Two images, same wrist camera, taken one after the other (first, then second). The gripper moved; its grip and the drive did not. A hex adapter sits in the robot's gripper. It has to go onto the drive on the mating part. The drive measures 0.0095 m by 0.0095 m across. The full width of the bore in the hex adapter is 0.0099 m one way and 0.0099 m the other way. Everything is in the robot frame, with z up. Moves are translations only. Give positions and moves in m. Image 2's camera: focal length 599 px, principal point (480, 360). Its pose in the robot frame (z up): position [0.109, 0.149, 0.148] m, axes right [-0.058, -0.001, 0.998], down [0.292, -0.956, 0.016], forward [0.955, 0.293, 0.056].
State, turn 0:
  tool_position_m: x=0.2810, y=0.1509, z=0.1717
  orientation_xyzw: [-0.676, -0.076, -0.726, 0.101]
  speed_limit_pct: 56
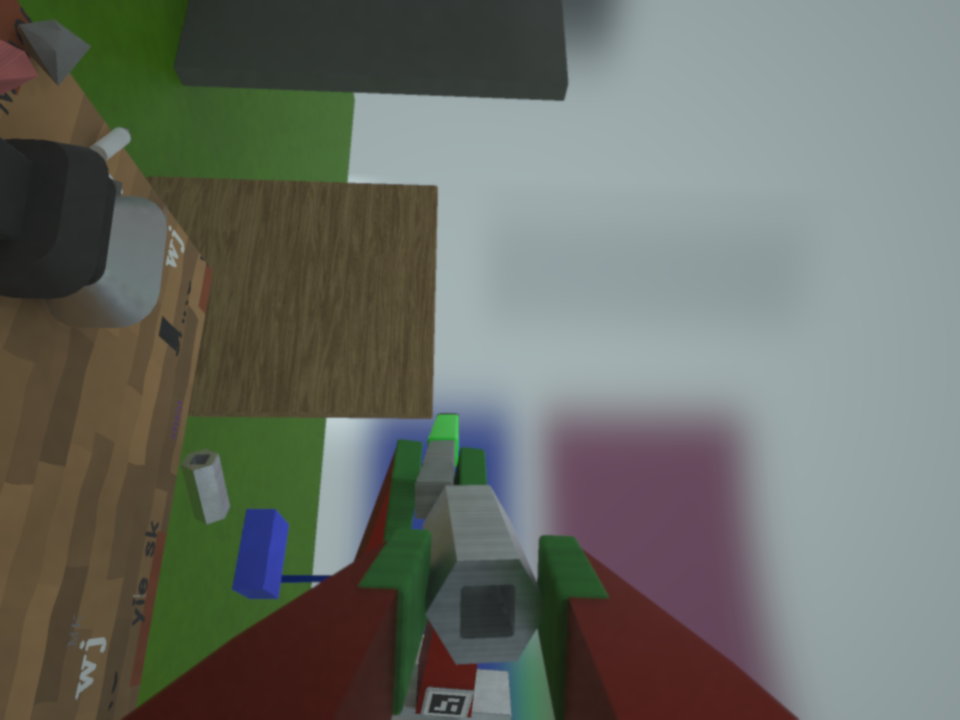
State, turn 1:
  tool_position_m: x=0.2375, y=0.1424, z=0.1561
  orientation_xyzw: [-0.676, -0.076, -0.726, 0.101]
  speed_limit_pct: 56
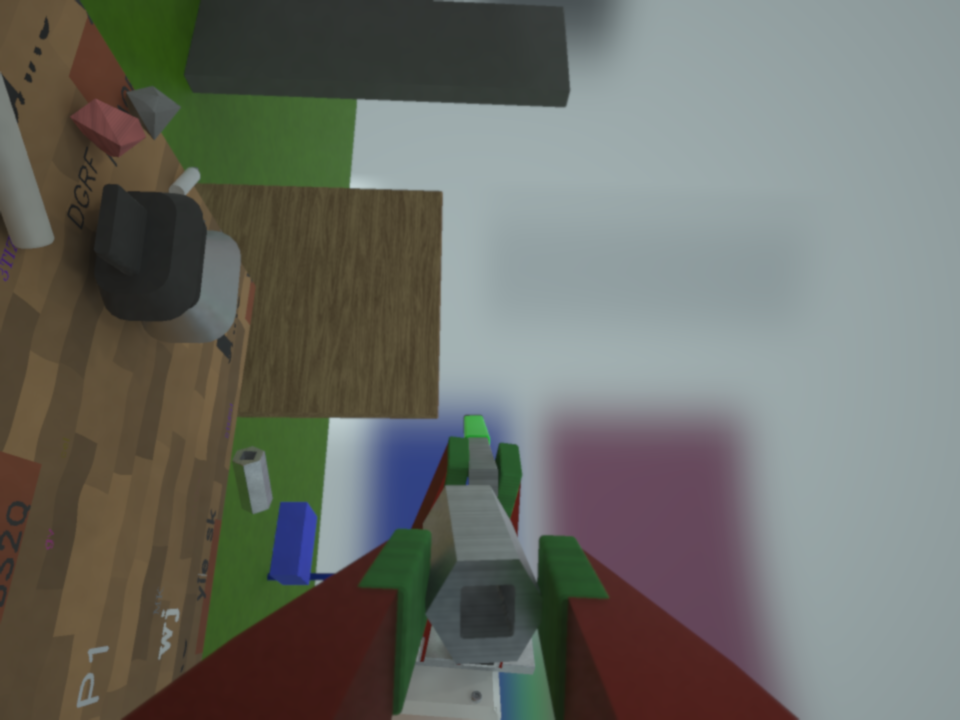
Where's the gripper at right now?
x=0.2375, y=0.1424, z=0.1561

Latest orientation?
[-0.676, -0.076, -0.726, 0.101]

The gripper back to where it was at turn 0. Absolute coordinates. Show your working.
Now at x=0.2375, y=0.1424, z=0.1561
Move by x=0.0435, y=0.0085, z=0.0156
x: 0.2375 + 0.0435 = 0.2810
y: 0.1424 + 0.0085 = 0.1509
z: 0.1561 + 0.0156 = 0.1717
Final answer: x=0.2810, y=0.1509, z=0.1717

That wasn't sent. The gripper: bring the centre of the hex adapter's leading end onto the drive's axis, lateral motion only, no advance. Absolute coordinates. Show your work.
Now at x=0.2375, y=0.1424, z=0.1561
Move by x=-0.0001, y=-0.0002, z=0.0059
x: 0.2375 - 0.0001 = 0.2374
y: 0.1424 - 0.0002 = 0.1422
z: 0.1561 + 0.0059 = 0.1620
Final answer: x=0.2374, y=0.1422, z=0.1620
